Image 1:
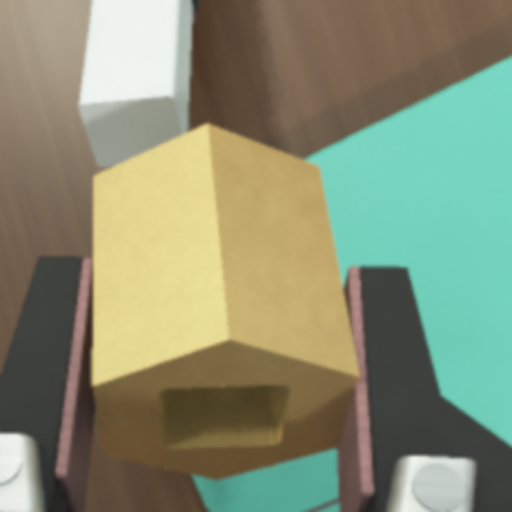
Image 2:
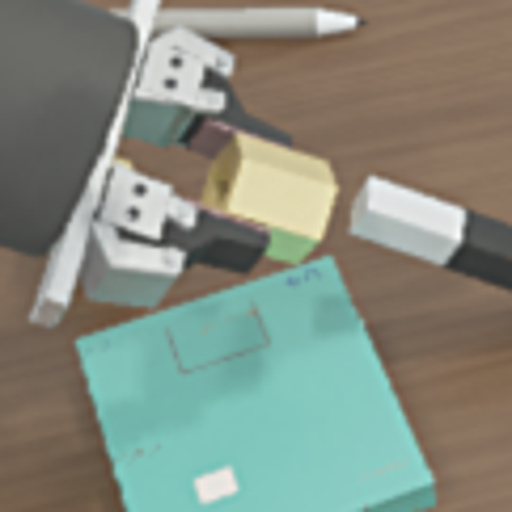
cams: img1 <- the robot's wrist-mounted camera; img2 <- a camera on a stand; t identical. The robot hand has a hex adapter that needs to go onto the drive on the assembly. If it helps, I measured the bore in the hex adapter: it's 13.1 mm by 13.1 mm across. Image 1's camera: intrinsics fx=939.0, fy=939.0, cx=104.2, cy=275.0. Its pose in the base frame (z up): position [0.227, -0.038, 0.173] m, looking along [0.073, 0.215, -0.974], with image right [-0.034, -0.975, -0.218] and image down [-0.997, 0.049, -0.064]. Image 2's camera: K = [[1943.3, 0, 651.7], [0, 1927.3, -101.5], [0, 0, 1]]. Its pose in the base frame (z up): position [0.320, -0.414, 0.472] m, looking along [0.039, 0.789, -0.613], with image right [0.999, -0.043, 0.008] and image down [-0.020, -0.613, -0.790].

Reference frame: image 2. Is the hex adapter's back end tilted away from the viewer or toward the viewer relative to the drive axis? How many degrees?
toward, 5.6°

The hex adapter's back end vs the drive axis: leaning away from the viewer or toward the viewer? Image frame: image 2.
toward

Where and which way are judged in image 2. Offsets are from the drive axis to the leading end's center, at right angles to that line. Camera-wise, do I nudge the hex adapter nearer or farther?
farther

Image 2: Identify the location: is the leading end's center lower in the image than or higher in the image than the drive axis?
lower

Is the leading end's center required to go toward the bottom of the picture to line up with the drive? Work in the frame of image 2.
no

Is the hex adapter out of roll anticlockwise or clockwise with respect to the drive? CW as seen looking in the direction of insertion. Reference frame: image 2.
clockwise

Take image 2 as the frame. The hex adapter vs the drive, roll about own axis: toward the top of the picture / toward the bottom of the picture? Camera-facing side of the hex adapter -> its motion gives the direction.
down

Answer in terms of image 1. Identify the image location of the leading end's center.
[204, 211]

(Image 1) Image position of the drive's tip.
[133, 133]

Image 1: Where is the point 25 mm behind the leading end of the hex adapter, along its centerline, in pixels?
[219, 387]

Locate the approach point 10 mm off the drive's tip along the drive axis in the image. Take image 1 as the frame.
[129, 191]

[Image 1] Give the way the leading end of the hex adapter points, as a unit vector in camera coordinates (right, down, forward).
[0.00, -0.80, 0.60]

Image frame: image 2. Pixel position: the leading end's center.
[312, 213]

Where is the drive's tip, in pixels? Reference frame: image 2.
[360, 204]

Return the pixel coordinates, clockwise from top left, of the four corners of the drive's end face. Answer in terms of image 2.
[371, 176], [368, 207], [349, 234], [353, 202]

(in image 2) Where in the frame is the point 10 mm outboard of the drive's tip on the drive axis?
[329, 193]

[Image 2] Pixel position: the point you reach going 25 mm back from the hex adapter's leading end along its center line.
[232, 188]

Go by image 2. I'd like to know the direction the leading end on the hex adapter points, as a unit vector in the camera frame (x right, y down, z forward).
[0.83, 0.35, 0.44]

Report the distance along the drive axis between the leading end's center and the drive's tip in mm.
14.3 mm

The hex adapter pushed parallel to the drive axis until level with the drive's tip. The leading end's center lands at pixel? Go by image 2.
[358, 229]

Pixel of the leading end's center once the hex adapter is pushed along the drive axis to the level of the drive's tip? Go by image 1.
[206, 125]

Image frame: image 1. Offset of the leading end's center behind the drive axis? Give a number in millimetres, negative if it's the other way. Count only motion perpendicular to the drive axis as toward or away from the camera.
-2.1

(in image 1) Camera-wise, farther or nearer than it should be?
Nearer
